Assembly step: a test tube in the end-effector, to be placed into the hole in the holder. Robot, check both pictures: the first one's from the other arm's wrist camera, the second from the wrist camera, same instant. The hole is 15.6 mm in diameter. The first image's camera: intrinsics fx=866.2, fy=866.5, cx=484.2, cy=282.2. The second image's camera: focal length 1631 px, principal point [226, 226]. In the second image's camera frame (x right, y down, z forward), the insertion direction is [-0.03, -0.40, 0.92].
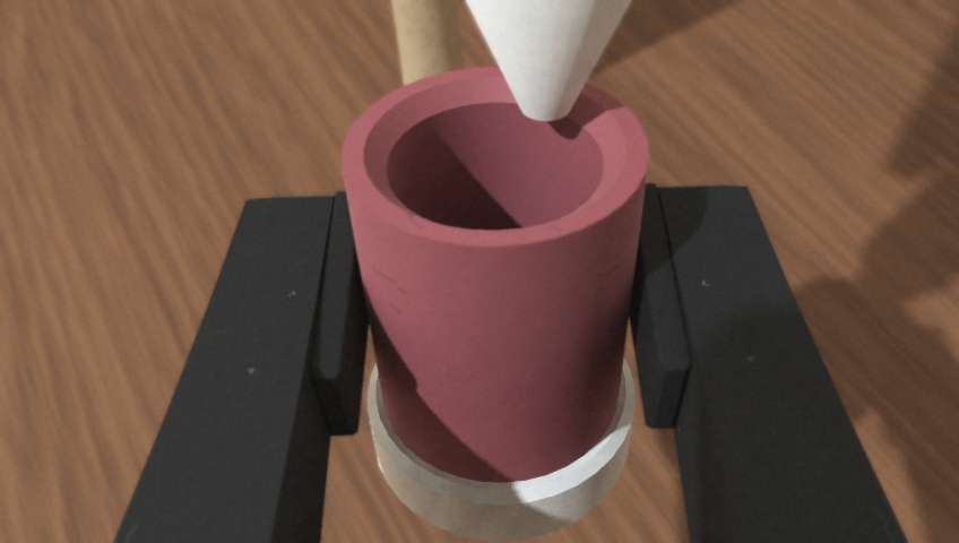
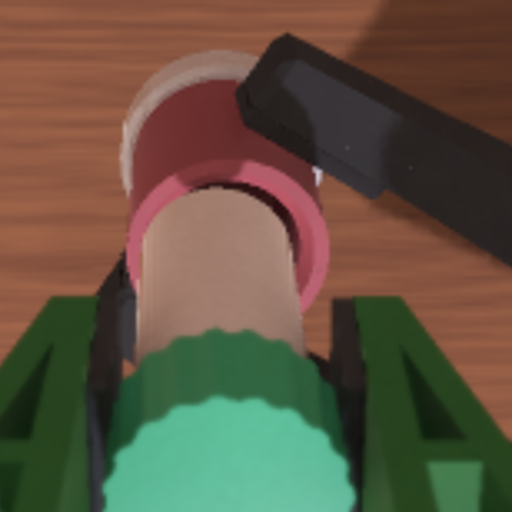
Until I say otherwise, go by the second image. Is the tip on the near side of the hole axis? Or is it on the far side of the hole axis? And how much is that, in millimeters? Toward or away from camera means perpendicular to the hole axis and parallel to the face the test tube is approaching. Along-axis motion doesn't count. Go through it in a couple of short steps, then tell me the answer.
The second image: tip at [213, 205], hole at [228, 254]
The first image: tip at [545, 107], hole at [494, 144]
Let g be the gap along the axis, d the offset away from the second image's camera, and s the offset to the right in the second image
s ≈ -1.2 mm
In the second image it looks -5.2 mm out along the axis: 0.42 g + 0.91 d + 0.01 s = -5.2
In the first image it looks 2.7 mm out along the axis: 0.82 g - 0.34 d - 0.46 s = 2.7
Solving: g = 0.2 mm, d = -5.8 mm
So: near side, 5.8 mm
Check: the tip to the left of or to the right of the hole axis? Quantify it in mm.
left, 1.2 mm
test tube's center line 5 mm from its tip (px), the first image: [547, 45]
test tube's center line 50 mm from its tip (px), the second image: [226, 459]
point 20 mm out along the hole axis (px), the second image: [233, 341]
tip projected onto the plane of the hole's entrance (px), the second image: [213, 204]
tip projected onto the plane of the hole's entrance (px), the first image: [545, 108]
